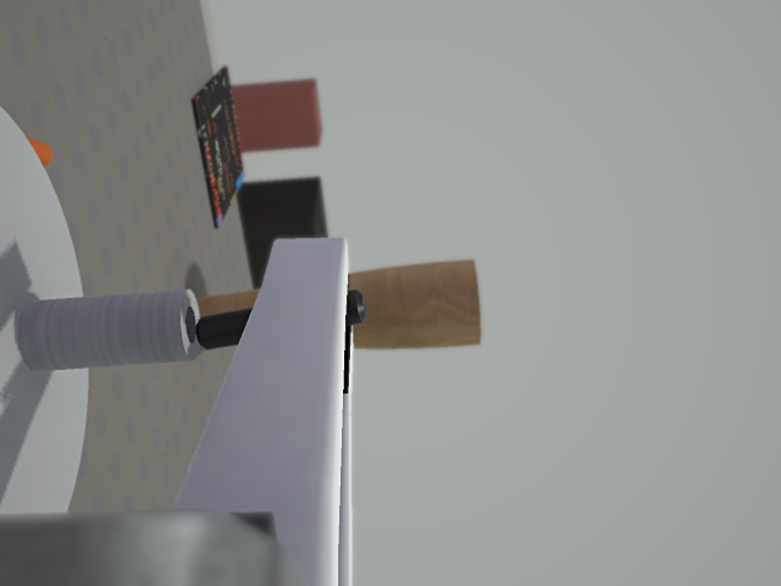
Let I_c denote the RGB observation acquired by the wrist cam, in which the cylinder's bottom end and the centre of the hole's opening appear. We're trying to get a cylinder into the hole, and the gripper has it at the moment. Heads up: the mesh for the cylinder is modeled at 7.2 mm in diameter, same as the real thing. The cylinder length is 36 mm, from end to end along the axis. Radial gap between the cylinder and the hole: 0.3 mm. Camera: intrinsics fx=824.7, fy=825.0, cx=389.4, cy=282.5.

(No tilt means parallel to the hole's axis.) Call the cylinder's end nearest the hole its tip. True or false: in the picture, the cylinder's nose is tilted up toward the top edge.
False
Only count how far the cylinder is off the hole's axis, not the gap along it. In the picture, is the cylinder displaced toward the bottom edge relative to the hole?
Yes
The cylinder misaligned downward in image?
Yes
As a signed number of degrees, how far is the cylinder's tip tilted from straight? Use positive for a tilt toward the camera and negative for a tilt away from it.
-3.8°
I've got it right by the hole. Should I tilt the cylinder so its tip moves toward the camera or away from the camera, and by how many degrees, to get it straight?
Tip toward the camera, 3.8°
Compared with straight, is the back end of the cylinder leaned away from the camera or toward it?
Toward the camera
